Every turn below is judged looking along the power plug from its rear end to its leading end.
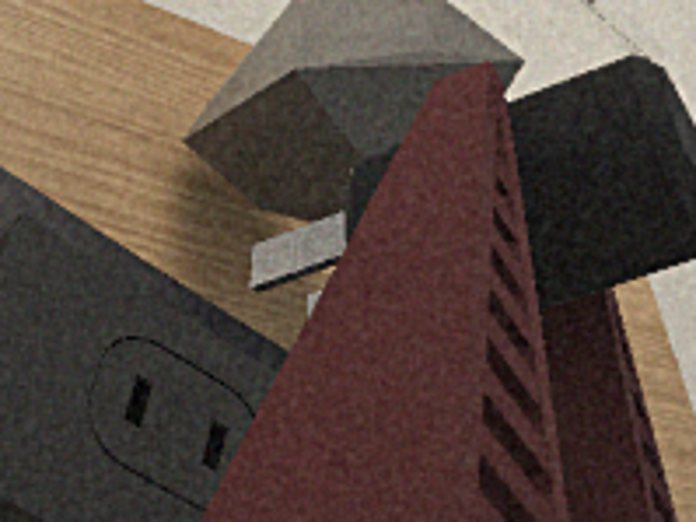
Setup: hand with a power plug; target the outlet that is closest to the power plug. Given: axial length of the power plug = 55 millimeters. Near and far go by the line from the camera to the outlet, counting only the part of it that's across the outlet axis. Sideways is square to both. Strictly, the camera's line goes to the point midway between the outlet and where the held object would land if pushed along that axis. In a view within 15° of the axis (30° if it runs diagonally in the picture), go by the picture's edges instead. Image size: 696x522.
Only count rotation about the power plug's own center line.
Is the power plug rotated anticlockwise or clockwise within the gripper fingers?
anticlockwise
